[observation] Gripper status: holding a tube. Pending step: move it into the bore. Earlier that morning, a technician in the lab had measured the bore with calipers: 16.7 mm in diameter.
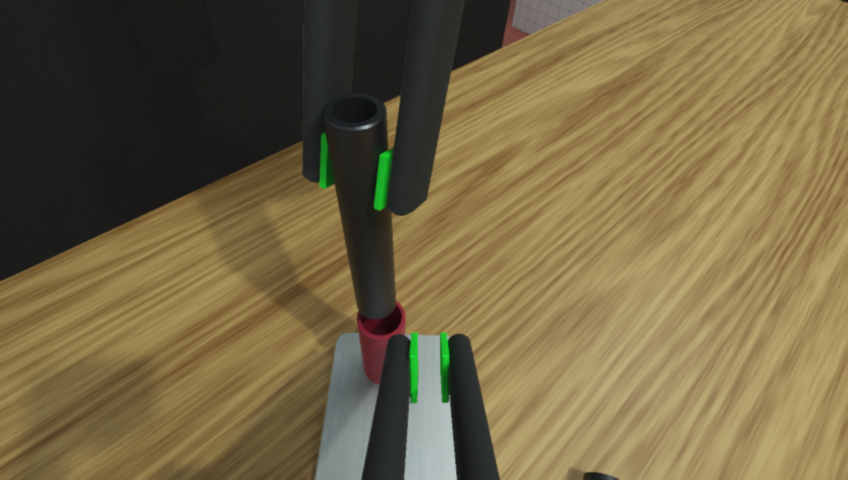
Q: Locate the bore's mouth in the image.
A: x=381, y=316
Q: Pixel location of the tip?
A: x=376, y=301
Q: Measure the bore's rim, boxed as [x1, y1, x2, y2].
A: [360, 299, 401, 335]
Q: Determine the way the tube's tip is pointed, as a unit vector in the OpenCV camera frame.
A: [-0.02, 0.65, 0.76]
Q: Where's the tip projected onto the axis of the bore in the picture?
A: x=380, y=307
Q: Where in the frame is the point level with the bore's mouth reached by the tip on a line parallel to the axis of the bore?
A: x=377, y=311
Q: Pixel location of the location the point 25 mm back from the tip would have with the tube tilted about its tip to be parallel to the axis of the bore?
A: x=373, y=264
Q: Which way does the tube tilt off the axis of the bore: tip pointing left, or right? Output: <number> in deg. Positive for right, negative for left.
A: 1
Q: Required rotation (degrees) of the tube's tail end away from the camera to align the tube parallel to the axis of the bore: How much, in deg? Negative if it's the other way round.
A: -1
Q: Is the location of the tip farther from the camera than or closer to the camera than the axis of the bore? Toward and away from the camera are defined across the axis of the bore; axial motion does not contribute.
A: Farther
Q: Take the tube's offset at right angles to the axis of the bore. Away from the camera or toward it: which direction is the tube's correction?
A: Toward the camera.
